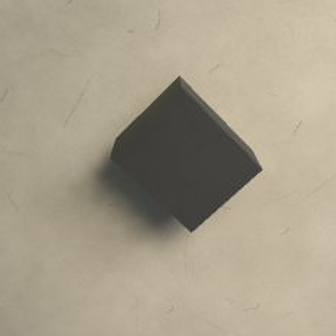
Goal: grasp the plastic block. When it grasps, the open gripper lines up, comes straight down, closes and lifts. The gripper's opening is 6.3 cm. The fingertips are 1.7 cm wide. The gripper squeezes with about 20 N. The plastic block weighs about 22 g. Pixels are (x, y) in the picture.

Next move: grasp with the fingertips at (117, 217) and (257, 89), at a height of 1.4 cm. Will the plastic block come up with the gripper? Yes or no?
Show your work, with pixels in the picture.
Way in: clear.
The fingers overlap it by 0.8 cm from their tips.
Width at the pads: 3.0 cm
Once gripped, the pads press on it head-on.
Weight: about 22 g
Center of mass: (185, 153), 0.0 cm horizontally from the middle of where it's gripped
The pads can hold that.
Answer: Yes
